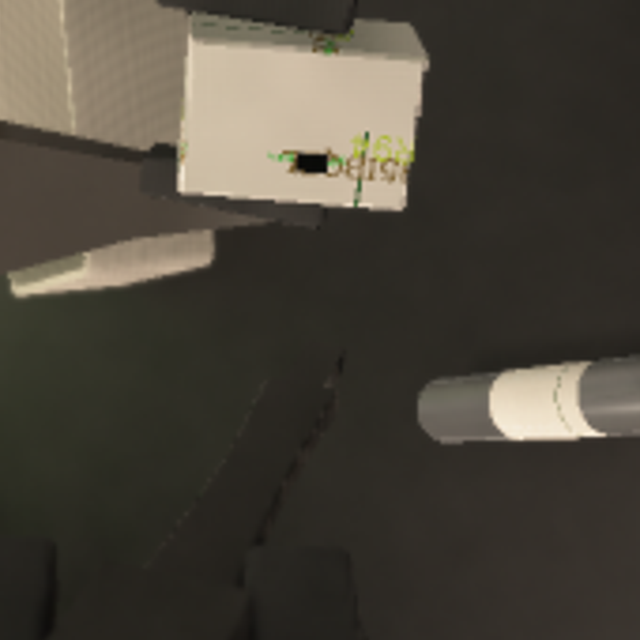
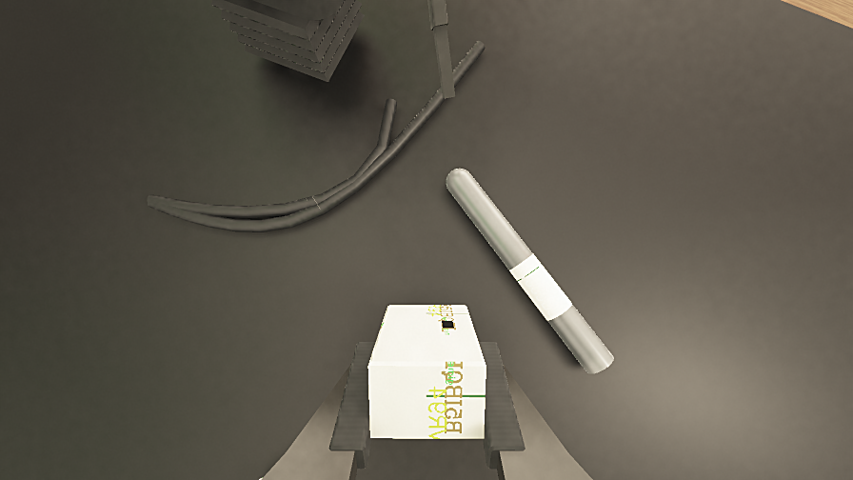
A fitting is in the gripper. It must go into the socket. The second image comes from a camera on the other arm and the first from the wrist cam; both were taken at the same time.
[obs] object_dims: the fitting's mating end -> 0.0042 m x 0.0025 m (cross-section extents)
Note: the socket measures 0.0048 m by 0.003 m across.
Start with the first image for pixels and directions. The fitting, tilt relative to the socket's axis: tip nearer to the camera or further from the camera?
further
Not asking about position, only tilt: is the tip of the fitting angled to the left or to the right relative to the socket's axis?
right
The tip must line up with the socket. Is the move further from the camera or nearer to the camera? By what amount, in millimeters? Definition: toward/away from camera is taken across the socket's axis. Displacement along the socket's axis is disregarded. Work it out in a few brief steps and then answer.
The first image: tip at (325, 354), socket at (311, 163)
The second image: tip at (448, 97), socket at (447, 324)
Let g be the gap along the axis, d the offset away from the first image's camera, and s the offset to the right in the first image
s ≈ -3.2 mm
In the first image it looks 21.0 mm out along the axis: 0.39 g + 0.92 d + 0.02 s = 21.0
In the second image it looks 50.9 mm out along the axis: 0.92 g + 0.14 d + 0.37 s = 50.9
Solving: g = 56.8 mm, d = -1.2 mm
Answer: further, 1.2 mm
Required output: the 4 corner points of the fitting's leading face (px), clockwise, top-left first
(307, 340), (345, 346), (343, 367), (306, 361)
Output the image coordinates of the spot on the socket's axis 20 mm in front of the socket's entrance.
(324, 219)
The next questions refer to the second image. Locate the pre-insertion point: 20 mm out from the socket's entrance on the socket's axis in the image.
(448, 251)
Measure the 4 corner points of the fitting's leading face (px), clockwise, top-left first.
(442, 97), (452, 95), (455, 96), (444, 98)
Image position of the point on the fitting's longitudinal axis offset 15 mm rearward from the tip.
(438, 21)
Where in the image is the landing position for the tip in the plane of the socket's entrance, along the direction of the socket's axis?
(446, 329)
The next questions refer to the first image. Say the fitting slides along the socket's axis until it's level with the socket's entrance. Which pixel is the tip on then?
(289, 158)
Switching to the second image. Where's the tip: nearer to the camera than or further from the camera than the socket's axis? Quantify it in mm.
nearer, 3.5 mm
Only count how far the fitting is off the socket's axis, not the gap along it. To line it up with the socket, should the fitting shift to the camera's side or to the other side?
the other side
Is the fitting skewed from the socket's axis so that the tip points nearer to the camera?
no
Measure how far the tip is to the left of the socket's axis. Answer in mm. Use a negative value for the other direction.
+0.3
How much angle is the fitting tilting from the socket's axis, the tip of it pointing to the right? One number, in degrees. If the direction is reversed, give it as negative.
+9
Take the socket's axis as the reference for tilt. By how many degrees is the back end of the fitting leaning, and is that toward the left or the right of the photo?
9°, toward the left.
